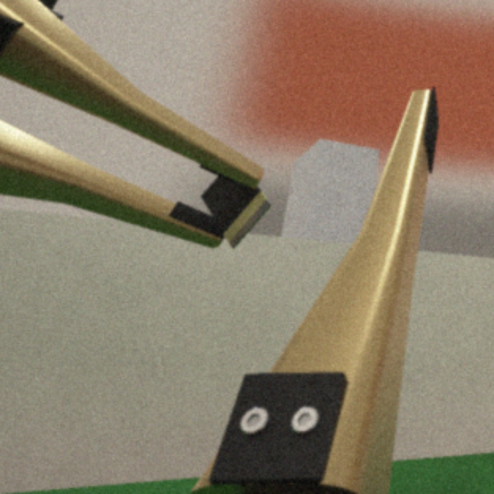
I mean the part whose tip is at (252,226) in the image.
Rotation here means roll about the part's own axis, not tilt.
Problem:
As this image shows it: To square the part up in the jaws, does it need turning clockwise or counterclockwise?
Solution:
counterclockwise
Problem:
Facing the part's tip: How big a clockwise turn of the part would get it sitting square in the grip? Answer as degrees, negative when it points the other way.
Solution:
-10
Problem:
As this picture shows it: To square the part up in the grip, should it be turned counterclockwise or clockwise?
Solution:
counterclockwise
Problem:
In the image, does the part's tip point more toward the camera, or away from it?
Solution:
toward
